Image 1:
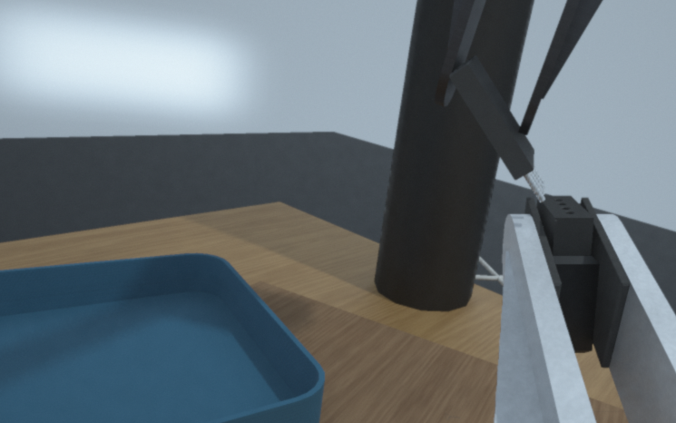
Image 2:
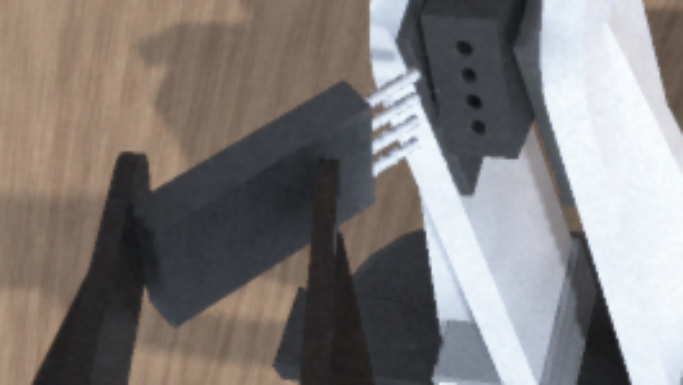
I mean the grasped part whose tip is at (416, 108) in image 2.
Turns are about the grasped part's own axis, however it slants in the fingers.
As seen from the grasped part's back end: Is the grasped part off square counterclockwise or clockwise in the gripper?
counterclockwise
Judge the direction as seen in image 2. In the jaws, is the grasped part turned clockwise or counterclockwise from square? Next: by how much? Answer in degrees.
4 deg counterclockwise
